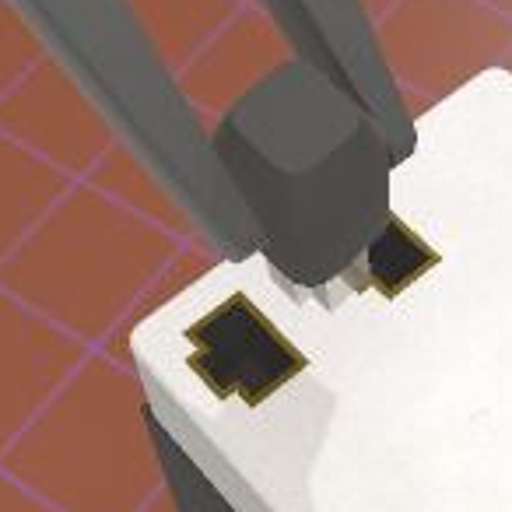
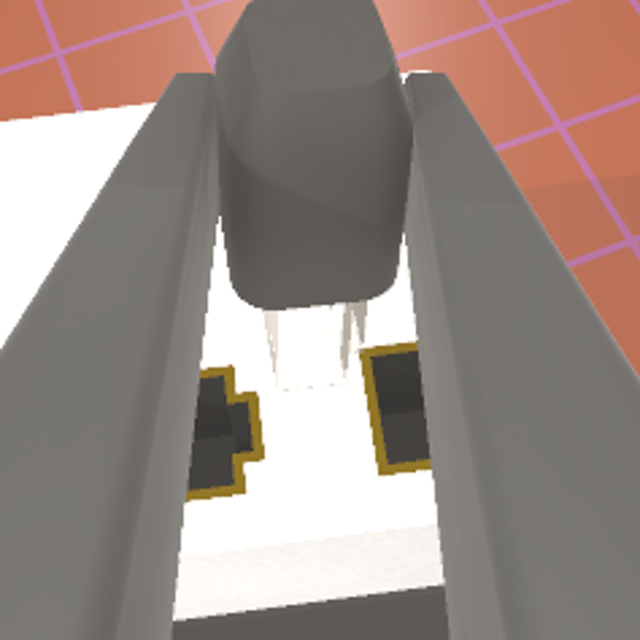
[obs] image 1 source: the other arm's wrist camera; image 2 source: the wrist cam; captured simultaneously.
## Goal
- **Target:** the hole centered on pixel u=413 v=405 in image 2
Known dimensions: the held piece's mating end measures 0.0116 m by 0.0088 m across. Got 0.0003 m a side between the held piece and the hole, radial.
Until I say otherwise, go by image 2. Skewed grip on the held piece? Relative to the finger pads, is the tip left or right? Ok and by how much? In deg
2° left
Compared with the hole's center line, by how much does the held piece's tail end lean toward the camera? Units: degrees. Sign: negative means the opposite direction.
-8
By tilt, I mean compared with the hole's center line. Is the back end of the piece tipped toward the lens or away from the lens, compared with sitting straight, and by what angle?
Away from the lens, 8°
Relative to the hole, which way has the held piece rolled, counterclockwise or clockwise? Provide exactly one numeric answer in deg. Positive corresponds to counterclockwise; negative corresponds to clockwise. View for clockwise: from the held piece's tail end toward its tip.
2
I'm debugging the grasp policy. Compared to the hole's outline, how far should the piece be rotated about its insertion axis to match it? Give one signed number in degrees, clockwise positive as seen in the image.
2°
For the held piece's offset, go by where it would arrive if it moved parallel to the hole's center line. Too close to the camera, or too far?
Too far.
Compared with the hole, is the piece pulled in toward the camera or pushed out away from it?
Pushed out
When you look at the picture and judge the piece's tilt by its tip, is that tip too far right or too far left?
The tip is too far left.
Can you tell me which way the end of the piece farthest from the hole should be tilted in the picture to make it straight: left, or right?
Left
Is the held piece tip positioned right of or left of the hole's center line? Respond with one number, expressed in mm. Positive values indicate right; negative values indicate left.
-11
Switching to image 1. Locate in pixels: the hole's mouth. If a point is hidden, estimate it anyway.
(245, 347)
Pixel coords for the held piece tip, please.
(317, 264)
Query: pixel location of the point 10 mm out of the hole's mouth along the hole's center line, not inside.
(236, 308)
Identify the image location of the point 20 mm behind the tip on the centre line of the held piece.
(307, 195)
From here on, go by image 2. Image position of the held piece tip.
(301, 339)
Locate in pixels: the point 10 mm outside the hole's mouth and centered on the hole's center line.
(415, 360)
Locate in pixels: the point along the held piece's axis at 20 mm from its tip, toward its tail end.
(308, 202)
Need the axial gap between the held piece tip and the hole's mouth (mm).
12
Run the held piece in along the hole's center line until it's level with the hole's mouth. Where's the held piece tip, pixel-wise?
(307, 393)
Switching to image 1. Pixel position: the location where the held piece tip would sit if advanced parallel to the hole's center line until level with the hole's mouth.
(324, 312)
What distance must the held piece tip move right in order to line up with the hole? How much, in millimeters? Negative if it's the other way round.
-11
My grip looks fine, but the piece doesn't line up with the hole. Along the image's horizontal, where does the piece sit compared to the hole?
To the right of it.
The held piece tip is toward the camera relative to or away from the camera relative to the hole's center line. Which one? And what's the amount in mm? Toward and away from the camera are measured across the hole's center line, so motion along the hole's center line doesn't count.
3 mm away
